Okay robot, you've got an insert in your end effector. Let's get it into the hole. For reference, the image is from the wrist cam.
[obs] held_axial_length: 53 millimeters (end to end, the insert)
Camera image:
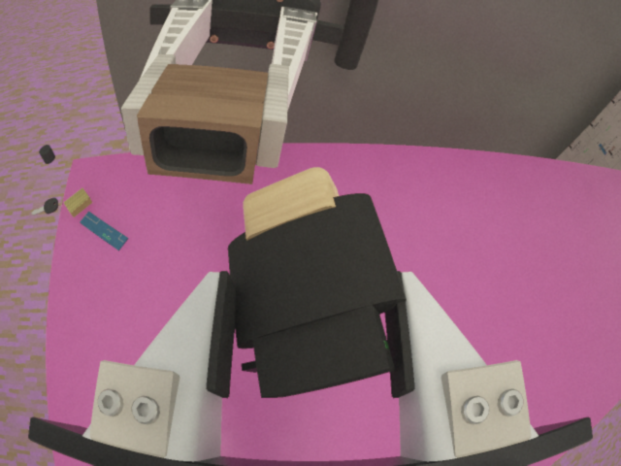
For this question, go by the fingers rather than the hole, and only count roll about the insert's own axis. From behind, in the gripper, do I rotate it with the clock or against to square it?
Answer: with

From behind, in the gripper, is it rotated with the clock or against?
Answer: against

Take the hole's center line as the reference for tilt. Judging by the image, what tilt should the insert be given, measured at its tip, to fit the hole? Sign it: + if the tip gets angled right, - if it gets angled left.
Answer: 10°

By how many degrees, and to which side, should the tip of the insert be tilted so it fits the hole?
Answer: 10° to the right

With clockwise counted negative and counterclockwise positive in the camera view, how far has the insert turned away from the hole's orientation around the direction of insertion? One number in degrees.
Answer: +34°

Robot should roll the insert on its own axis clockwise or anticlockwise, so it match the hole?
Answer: clockwise

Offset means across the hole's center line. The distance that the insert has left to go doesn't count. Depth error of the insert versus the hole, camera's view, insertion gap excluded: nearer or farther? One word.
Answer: farther

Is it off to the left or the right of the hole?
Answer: right

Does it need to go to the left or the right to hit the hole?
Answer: left
